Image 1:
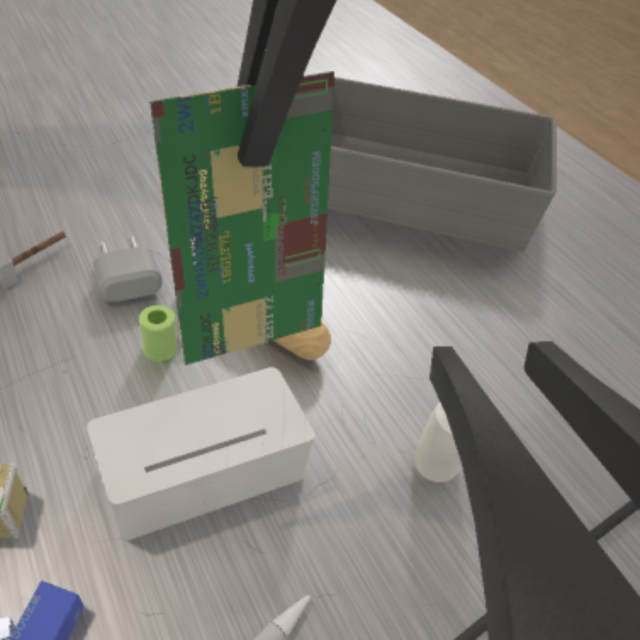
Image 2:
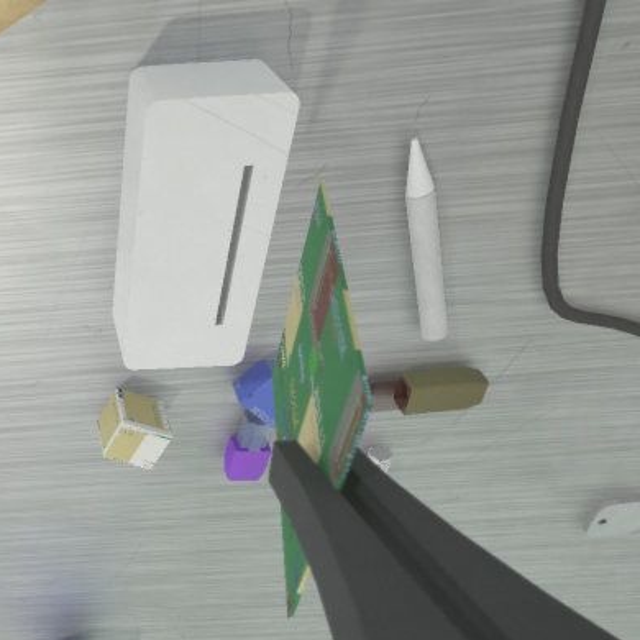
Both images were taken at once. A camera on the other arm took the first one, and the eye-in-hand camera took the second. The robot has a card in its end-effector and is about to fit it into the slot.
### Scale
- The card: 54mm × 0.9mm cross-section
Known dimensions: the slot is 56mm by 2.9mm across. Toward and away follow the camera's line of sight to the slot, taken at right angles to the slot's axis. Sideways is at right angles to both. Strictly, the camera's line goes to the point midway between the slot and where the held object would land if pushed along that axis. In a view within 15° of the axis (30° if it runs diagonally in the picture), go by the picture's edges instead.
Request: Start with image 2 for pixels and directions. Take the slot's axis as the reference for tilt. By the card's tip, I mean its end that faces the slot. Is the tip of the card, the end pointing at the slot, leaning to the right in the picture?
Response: Yes
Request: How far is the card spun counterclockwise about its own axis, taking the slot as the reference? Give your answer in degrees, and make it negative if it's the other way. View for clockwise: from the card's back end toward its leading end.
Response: +1
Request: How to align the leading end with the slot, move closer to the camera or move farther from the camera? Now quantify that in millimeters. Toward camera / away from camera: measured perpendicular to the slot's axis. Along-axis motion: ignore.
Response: 16.1 mm farther
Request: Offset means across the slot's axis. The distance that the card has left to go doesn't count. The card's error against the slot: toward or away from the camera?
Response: Toward
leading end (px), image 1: (255, 344)
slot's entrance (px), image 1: (207, 450)
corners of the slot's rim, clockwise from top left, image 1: (143, 467), (265, 428), (267, 433), (145, 472)
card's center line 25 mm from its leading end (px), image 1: (252, 284)
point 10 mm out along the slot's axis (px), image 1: (207, 437)
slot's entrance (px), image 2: (232, 251)
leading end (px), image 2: (295, 287)
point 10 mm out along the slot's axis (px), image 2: (240, 265)
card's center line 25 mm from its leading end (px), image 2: (301, 340)
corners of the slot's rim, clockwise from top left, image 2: (244, 165), (253, 165), (222, 325), (214, 325)
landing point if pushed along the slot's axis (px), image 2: (239, 195)
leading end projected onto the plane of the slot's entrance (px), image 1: (246, 434)
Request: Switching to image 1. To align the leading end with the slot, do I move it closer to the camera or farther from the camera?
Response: closer
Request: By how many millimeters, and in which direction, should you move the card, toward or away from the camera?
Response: 8.9 mm toward the camera
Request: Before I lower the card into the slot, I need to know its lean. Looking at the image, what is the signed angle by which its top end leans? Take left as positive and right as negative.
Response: 6°
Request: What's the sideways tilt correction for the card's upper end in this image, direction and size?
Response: Right, 6°
